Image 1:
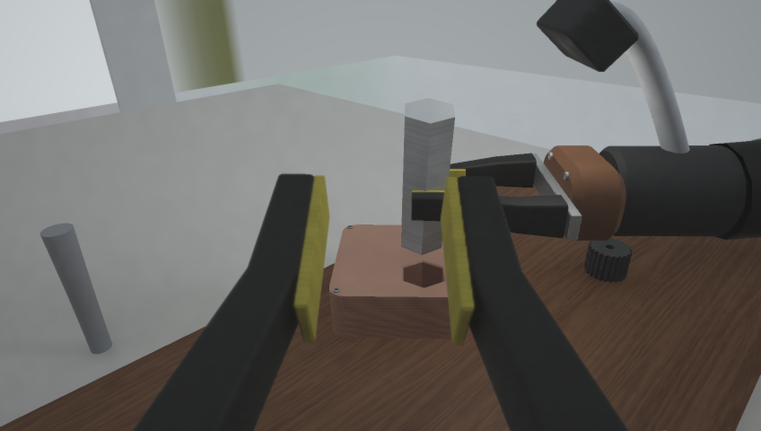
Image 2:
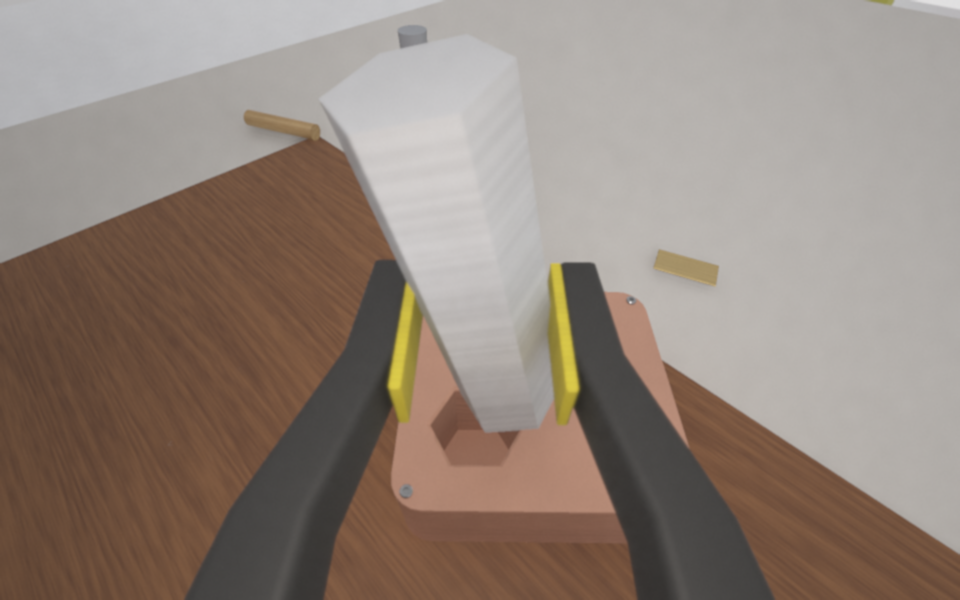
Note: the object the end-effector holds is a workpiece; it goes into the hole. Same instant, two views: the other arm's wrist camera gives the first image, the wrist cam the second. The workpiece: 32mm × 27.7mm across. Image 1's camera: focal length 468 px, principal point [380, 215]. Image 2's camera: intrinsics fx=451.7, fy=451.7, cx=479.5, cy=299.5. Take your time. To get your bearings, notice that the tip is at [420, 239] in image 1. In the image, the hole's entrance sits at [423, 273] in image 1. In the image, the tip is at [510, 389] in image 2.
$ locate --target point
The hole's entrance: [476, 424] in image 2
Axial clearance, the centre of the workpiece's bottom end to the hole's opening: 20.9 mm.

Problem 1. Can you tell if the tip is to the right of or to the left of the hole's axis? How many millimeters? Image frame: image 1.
Left, 2.2 mm
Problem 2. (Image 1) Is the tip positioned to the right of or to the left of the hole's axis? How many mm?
Left, 2.2 mm
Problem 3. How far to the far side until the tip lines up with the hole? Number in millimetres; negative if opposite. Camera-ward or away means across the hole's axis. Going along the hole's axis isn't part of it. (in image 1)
-10.7
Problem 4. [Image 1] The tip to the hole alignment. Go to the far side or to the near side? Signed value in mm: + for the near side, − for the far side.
10.7
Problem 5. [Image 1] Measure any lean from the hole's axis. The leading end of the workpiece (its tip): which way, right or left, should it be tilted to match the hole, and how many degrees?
Right, 2°
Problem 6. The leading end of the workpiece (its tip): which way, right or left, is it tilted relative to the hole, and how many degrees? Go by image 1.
Left, 2°
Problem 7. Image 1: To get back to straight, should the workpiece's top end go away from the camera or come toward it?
Away
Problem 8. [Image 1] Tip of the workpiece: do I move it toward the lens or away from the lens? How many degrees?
Toward the lens, 12°
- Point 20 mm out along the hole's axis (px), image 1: [423, 248]
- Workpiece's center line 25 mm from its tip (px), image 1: [422, 211]
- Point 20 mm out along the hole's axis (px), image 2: [475, 394]
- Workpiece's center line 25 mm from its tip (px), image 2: [496, 344]
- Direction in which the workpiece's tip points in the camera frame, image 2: [0.20, 0.64, 0.74]
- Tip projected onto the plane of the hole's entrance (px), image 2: [507, 420]
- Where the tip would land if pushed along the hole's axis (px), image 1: [420, 264]
